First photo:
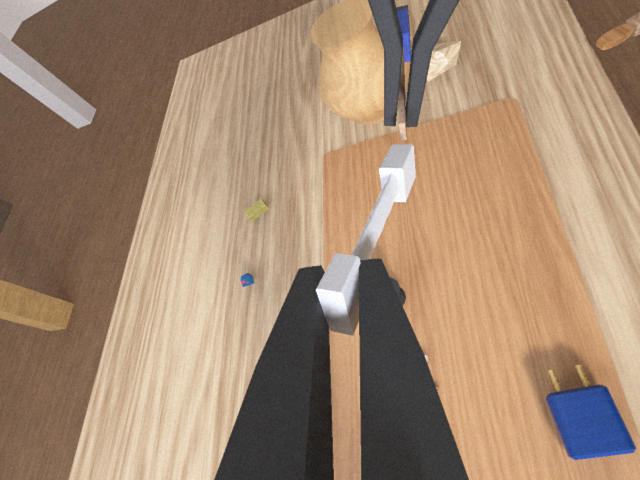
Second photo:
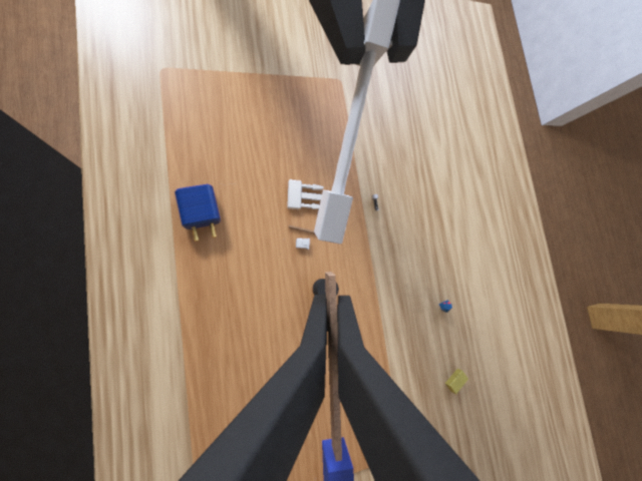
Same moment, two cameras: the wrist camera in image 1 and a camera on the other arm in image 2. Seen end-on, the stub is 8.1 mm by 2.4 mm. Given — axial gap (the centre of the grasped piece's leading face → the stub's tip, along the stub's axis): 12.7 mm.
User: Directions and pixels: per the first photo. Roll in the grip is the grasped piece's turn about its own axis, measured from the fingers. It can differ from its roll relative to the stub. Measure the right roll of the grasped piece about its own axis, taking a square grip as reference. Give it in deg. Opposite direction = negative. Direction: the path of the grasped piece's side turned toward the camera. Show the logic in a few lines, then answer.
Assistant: Across its leading end, its midline runs from (392, 160) to (414, 161)
Square in the fingers, that would run from (392, 161) to (414, 160)
So it's rolled about 2° right
So: 2
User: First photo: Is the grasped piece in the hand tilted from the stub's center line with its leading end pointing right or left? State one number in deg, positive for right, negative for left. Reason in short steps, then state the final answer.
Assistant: Leading end at (403, 160)
50 mm back along its center line: (364, 248)
If it were straight, that would be at (406, 269)
The difference has a component of 40.4 px left
At about 3.33 px/mm, that's 40.4 / 3.33 = 12.1 mm
Its tail end leans asin(12.1 / 50) = 14° that way, so its leading end points right
So: 14
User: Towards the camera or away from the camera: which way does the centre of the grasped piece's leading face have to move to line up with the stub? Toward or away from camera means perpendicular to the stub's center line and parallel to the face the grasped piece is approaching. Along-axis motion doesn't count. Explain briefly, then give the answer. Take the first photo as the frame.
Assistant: The first photo: leading end at (403, 160), stub at (402, 132)
The second photo: leading end at (327, 237), stub at (330, 273)
Let g be the gap along the axis, d the offset away from the first photo's camera, and s the offset to the right in the first photo
s ≈ 0.2 mm
In the first photo it looks 10.8 mm out along the axis: 0.6 g + 0.8 d = 10.8
In the second photo it looks 13.2 mm out along the axis: 0.99 g + 0.17 d - 0.02 s = 13.2
Solving: g = 12.6 mm, d = 4.0 mm
So: Towards
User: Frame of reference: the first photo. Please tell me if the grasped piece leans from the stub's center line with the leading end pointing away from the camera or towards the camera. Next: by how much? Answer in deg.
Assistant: 10° away
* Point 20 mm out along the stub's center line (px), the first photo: (403, 165)
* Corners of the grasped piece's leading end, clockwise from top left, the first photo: (391, 144), (413, 144), (415, 176), (394, 176)
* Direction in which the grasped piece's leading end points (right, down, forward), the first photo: [0.38, -0.65, 0.66]
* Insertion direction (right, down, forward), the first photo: [0.12, -0.78, 0.61]
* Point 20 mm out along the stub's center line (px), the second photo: (328, 217)
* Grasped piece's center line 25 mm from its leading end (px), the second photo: (342, 169)
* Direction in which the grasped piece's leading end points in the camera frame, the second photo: [-0.22, 0.96, 0.20]
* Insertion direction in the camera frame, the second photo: [0.04, 1.00, 0.05]
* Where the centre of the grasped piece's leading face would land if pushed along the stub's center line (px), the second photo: (328, 271)
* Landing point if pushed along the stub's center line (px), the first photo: (403, 140)
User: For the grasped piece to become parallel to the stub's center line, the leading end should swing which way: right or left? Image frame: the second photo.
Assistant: Right
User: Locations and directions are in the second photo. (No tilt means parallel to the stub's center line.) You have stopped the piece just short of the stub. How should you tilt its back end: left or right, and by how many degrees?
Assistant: Left, 15°
